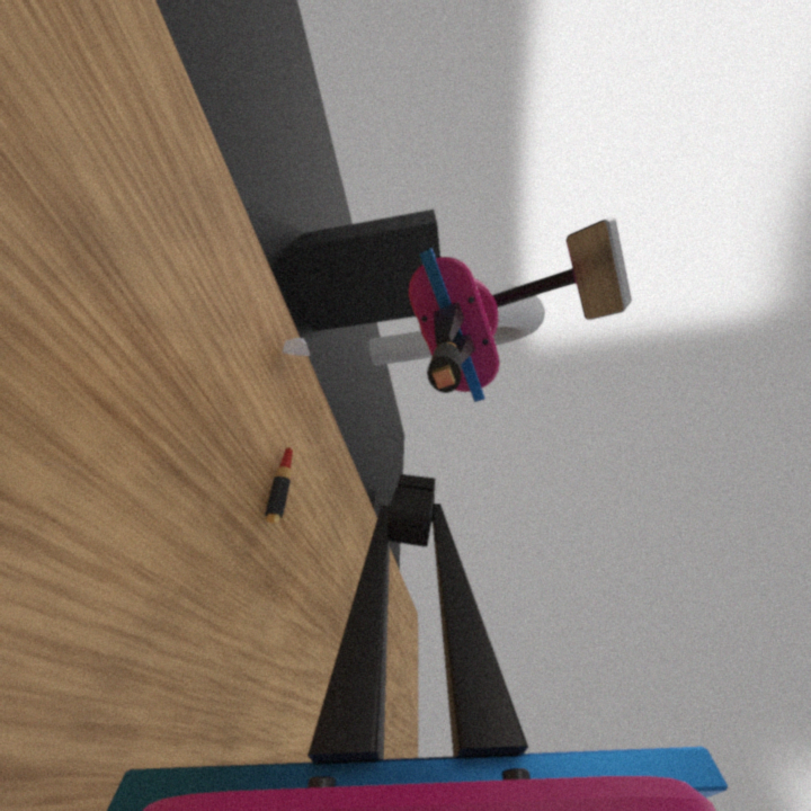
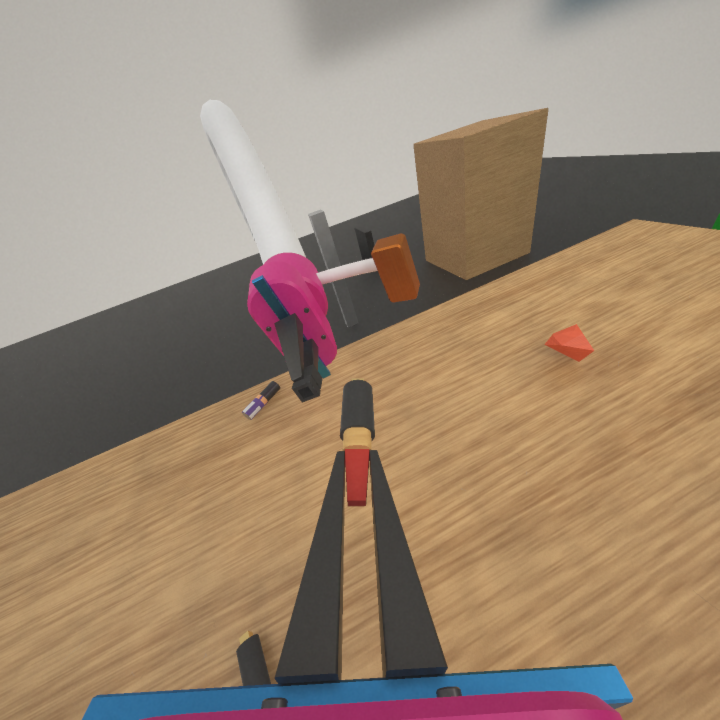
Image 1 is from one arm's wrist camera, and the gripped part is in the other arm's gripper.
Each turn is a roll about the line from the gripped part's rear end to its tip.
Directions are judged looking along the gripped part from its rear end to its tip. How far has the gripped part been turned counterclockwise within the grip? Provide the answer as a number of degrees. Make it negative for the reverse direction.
0
